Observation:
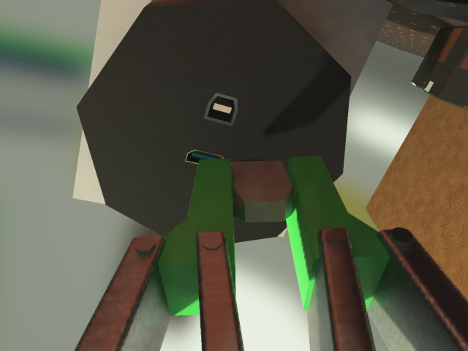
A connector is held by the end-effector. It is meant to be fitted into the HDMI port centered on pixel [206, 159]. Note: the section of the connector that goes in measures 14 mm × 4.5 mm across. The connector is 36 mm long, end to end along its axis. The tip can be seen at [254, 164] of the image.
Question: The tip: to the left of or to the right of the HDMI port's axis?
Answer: right
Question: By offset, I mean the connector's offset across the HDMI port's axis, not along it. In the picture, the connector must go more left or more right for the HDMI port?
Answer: More left
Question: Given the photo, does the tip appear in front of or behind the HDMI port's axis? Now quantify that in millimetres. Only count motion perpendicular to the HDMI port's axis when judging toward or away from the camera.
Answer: behind, 5.1 mm
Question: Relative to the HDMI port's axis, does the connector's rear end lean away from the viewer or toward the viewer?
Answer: toward
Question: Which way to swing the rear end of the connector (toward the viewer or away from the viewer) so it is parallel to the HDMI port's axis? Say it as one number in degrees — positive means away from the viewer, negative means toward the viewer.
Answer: +7
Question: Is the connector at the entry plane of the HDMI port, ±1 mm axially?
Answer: no
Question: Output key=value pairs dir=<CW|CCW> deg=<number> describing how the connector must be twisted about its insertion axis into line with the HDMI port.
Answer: dir=CW deg=19
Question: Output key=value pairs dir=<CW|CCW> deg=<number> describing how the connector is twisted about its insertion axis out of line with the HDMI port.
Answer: dir=CCW deg=19
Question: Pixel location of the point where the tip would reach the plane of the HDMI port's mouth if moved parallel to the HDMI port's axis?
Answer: [252, 159]
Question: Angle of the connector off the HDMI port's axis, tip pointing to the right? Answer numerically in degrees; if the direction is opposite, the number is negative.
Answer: +5
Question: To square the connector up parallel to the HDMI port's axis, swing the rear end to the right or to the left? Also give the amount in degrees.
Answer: right, 5°
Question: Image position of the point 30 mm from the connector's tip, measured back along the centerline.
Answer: [262, 202]
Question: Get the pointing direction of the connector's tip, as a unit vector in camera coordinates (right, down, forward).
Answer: [-0.02, -0.39, 0.92]
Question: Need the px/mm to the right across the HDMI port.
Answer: 2.7
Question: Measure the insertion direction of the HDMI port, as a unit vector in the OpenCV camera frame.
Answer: [-0.13, -0.48, 0.87]
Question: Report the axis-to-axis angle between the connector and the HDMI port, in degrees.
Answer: 9°
